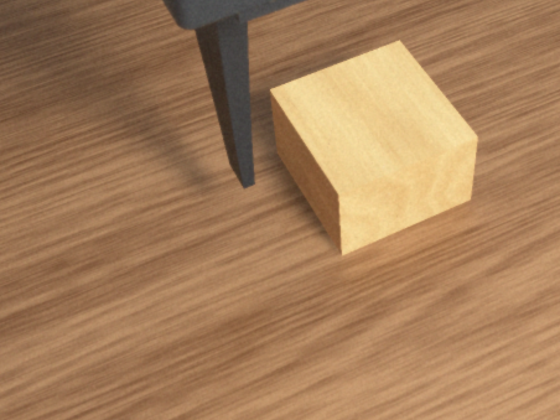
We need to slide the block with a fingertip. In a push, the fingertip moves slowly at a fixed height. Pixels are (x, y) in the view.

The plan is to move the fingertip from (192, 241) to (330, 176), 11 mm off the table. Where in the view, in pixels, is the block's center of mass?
(371, 145)

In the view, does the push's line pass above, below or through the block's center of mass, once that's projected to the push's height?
Through it

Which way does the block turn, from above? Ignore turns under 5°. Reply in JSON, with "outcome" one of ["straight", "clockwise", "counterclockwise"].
{"outcome": "straight"}
